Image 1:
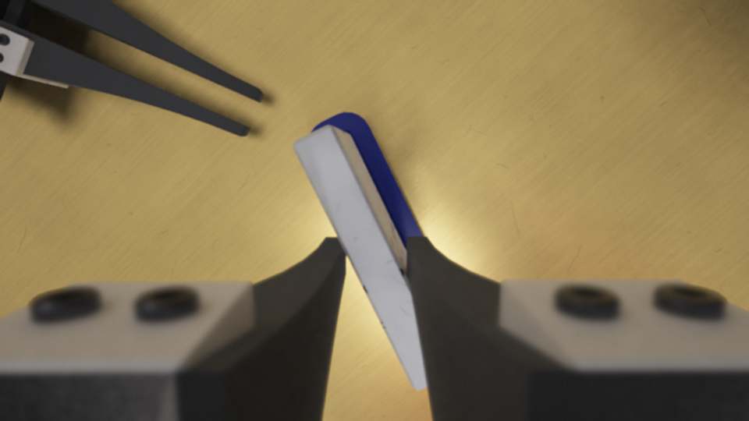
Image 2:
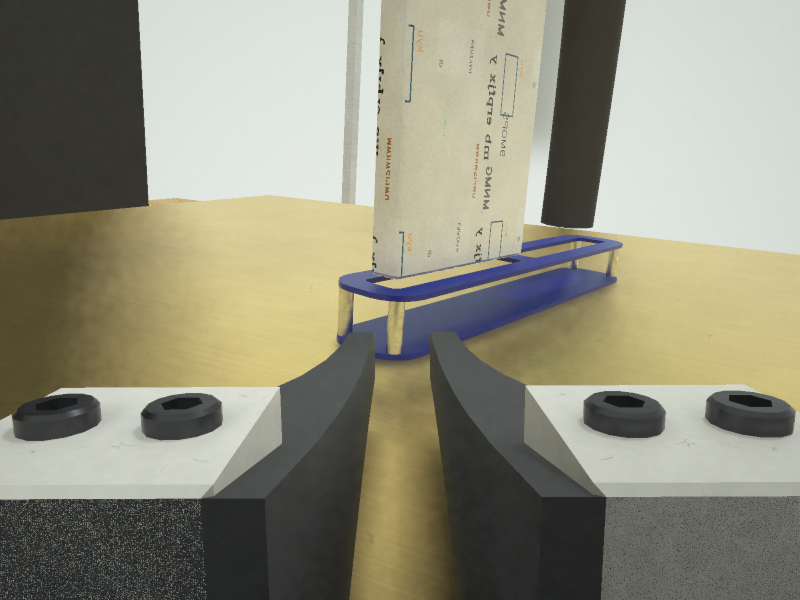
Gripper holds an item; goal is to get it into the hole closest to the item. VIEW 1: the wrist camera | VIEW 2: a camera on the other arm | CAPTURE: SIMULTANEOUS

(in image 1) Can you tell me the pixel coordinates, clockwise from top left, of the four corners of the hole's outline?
(323, 141), (349, 127), (419, 268), (393, 280)
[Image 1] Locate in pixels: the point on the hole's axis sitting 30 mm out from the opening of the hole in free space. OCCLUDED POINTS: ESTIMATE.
(371, 215)
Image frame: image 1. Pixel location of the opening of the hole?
(372, 206)
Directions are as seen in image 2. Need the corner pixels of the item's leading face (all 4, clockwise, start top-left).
(372, 274), (498, 250), (519, 254), (396, 280)
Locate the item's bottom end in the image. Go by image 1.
(372, 208)
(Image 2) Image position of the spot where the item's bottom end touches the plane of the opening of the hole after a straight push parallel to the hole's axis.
(454, 269)
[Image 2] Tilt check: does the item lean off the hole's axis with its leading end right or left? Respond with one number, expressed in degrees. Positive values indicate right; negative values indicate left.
+1
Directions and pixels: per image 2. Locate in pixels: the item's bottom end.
(454, 263)
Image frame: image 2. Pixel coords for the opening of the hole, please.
(452, 269)
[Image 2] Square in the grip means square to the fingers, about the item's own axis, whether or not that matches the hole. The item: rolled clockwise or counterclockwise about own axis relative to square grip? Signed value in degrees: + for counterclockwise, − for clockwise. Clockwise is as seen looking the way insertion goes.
+25
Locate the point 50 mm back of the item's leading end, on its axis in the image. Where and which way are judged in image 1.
(373, 225)
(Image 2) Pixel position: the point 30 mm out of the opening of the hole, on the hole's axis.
(459, 187)
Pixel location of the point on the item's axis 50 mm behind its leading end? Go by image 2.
(465, 122)
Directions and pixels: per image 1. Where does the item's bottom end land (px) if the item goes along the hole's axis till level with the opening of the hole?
(372, 207)
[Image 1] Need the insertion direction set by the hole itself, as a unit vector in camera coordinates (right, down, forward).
[0.01, -0.15, 0.99]
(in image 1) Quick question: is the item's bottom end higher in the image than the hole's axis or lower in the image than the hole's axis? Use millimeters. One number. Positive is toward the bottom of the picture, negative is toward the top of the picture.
+1
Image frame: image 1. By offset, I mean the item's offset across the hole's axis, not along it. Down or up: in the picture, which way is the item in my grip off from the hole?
down
